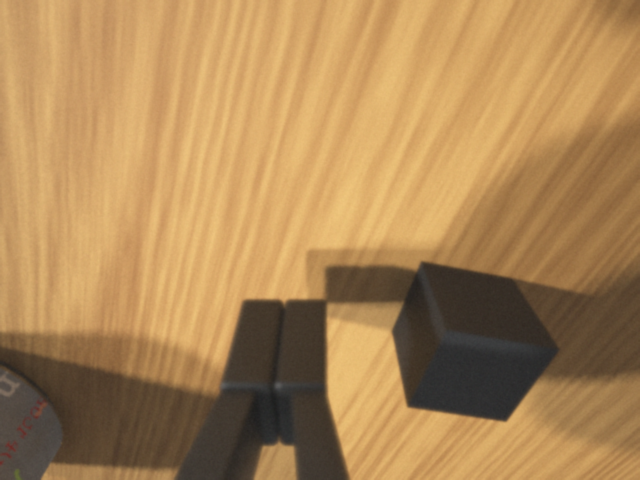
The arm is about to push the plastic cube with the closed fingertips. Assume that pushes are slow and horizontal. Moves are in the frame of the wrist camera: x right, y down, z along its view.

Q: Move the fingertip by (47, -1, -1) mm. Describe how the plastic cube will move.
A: It slides, and turns clockwise by about 25° (seen from above).

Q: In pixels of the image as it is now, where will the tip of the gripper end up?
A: (473, 324)

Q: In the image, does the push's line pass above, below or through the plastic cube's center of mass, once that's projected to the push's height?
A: Above it
